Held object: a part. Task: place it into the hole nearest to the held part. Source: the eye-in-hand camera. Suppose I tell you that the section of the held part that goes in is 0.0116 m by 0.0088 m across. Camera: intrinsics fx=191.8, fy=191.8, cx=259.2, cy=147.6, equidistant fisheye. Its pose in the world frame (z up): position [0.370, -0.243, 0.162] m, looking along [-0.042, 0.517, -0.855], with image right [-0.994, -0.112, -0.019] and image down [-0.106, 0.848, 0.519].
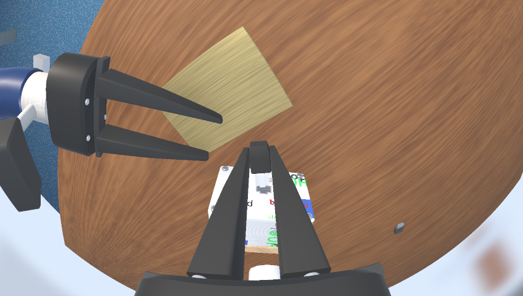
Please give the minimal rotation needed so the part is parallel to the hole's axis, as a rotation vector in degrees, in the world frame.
[-4, 0, -11]

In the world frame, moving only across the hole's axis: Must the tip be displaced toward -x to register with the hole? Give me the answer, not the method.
Yes

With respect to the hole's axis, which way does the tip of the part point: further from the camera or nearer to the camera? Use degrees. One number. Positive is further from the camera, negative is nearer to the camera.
-2.3

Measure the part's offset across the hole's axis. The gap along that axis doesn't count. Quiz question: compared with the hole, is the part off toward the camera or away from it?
Toward it

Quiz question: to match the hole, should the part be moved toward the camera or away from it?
Away from it

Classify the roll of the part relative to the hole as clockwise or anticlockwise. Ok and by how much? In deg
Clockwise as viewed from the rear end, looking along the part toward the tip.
Unclear from this view: probably between 12.0° clockwise and 16.0° anticlockwise. A closer look or another angle would help.

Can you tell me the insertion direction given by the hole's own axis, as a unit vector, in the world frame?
[0.00, 1.00, 0.00]

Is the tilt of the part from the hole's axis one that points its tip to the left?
No

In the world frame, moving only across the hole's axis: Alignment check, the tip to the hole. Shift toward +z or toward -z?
-z
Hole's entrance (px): (263, 188)
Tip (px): (262, 183)
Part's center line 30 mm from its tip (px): (259, 154)
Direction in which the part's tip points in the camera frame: [0.09, 0.88, 0.46]
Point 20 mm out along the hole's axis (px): (266, 172)
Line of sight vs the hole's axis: 47.0°
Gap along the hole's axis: 9.2 mm
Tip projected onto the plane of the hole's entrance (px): (261, 190)
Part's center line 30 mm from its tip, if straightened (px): (267, 155)
